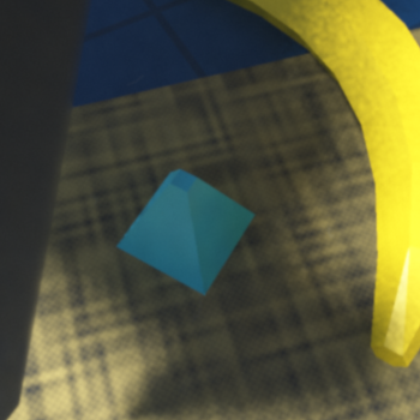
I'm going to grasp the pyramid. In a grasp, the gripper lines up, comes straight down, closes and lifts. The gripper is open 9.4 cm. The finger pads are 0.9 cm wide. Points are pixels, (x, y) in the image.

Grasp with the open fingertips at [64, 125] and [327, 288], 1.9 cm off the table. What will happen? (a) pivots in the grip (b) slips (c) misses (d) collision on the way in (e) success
e
